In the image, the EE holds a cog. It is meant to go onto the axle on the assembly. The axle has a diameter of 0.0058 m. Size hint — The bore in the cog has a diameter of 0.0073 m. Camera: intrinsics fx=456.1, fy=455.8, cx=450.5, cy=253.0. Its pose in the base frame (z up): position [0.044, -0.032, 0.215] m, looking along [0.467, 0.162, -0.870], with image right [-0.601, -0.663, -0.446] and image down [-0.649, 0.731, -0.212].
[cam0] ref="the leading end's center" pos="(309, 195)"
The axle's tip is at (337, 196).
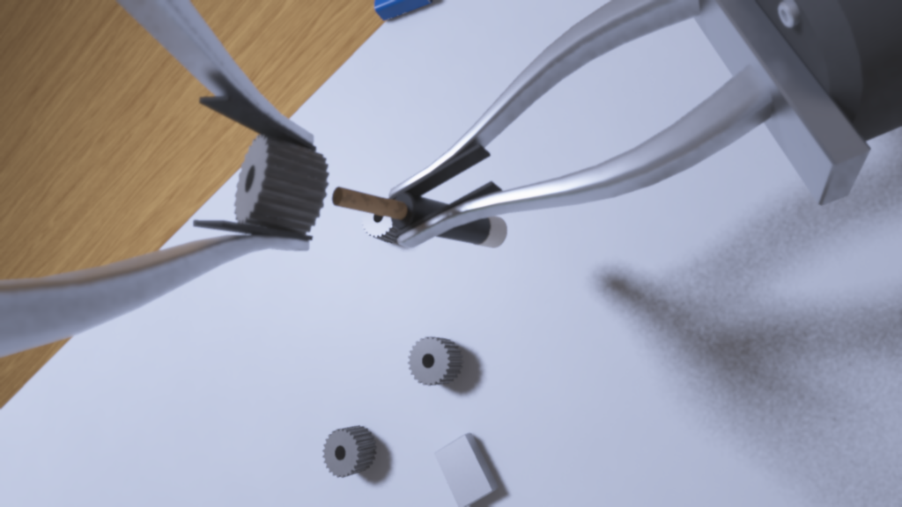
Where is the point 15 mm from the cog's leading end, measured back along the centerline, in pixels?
(252, 179)
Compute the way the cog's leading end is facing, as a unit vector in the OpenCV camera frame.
[0.75, 0.18, 0.63]
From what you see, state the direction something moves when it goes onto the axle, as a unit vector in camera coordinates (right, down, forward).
[0.69, 0.11, 0.71]
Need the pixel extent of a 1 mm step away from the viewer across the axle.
1.8
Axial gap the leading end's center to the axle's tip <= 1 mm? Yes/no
no
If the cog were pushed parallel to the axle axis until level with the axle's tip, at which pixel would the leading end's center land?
(339, 201)
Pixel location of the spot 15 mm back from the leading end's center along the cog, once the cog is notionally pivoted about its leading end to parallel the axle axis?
(253, 183)
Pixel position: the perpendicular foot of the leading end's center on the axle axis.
(307, 189)
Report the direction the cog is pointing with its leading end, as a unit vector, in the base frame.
[-0.27, -0.26, -0.92]
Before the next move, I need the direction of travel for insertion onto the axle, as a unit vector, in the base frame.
[-0.16, -0.26, -0.95]
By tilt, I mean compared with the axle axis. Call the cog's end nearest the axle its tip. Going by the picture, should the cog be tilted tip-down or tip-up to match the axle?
tip-up
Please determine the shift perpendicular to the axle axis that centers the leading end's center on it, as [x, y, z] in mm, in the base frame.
[2.1, -0.6, -0.2]
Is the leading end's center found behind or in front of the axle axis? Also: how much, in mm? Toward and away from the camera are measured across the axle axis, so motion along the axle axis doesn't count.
in front, 2 mm
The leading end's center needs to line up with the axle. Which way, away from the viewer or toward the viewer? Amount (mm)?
away, 2 mm
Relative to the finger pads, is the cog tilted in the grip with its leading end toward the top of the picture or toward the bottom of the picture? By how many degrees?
down, 8 degrees
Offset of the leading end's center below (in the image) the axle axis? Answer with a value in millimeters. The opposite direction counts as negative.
1
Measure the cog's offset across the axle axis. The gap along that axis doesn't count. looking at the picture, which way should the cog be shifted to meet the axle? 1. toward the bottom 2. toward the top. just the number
2
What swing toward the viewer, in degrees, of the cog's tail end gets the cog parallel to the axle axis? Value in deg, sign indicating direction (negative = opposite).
6
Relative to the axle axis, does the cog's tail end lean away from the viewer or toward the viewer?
away
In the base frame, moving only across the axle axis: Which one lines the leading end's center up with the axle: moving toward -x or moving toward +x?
+x
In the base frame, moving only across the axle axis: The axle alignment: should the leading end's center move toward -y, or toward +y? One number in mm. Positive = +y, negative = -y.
-1
